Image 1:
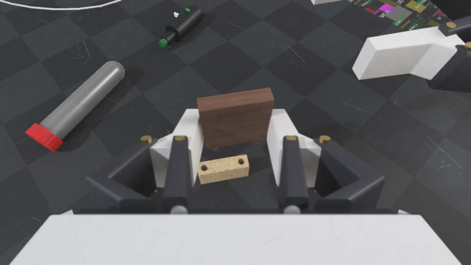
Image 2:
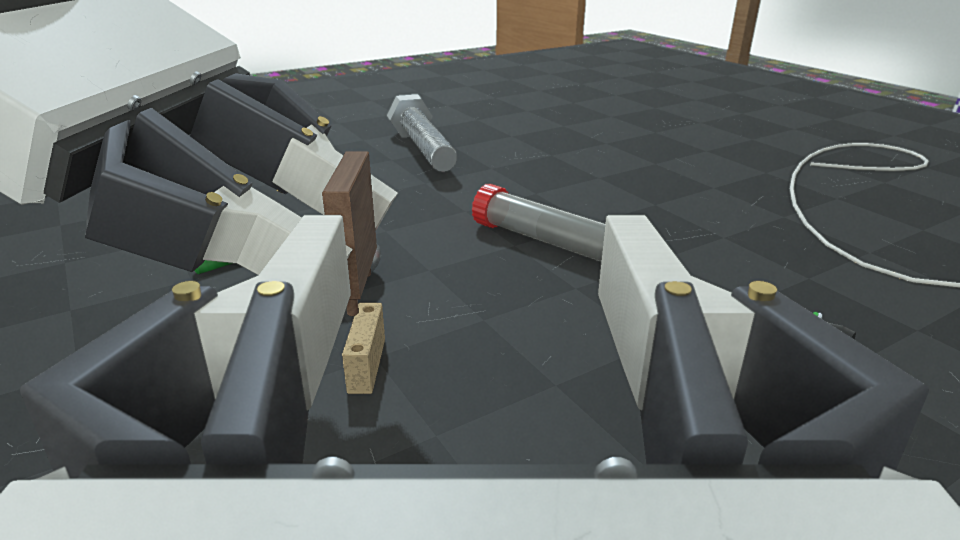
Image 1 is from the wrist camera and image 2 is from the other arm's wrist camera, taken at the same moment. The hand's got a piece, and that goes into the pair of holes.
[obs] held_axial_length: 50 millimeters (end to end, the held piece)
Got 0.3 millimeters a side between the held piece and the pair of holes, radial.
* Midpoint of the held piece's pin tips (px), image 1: (235, 145)
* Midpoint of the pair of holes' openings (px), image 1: (222, 164)
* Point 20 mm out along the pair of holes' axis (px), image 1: (221, 152)
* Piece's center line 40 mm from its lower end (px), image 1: (235, 110)
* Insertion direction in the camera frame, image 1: [0.00, 0.51, 0.86]
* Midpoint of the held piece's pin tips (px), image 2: (359, 293)
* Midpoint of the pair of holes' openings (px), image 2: (363, 327)
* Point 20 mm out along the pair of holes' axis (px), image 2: (358, 285)
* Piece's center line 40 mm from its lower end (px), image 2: (349, 196)
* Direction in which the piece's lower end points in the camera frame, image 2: [0.00, 0.87, 0.50]
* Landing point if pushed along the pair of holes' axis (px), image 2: (364, 341)
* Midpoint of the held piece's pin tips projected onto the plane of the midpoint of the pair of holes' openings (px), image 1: (235, 159)
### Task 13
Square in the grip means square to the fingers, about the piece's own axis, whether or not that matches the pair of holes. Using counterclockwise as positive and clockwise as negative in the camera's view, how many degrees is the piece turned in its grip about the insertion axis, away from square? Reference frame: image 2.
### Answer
+11°
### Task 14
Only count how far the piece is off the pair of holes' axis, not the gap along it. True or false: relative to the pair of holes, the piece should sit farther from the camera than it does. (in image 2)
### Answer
True
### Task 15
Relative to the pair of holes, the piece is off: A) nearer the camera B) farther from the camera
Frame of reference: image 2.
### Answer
A
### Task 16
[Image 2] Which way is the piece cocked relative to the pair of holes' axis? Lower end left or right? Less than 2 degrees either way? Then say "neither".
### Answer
neither
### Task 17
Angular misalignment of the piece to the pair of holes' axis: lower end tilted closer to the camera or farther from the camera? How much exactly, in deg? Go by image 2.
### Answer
0 degrees
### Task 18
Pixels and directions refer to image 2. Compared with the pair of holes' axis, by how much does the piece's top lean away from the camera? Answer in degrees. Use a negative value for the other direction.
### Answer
0
